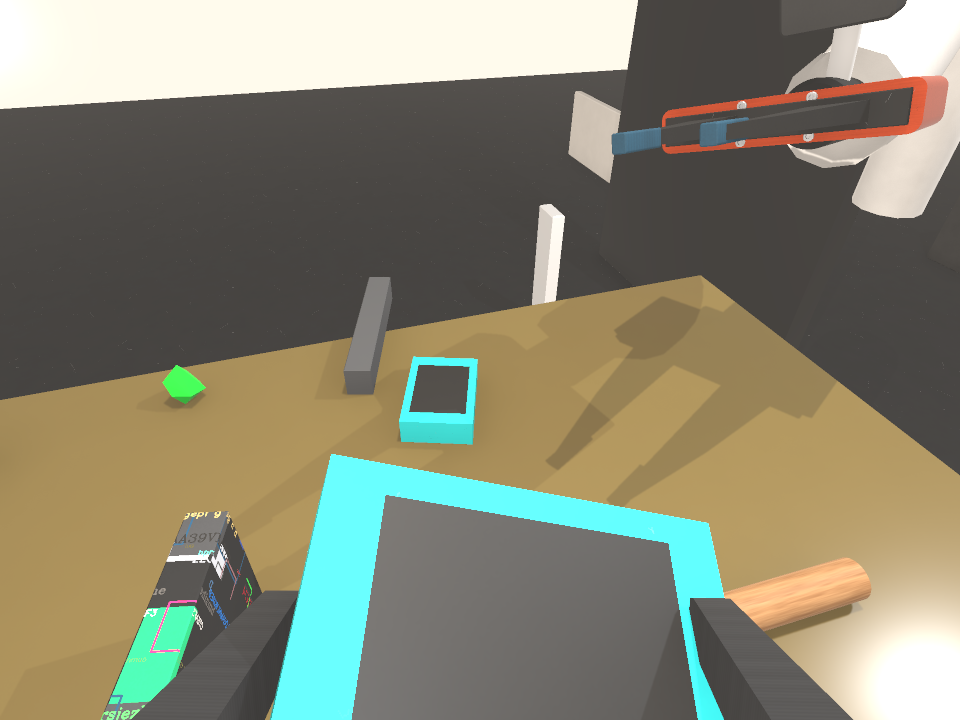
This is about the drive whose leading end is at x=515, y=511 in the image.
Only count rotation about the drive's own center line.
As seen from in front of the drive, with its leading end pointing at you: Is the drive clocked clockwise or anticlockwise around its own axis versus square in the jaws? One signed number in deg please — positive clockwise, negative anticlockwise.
-19
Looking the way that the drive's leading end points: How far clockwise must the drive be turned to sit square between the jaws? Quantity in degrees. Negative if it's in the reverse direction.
-19
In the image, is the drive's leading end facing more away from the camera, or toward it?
away
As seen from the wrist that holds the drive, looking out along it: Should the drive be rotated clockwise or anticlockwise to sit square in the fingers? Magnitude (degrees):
anticlockwise, 19°
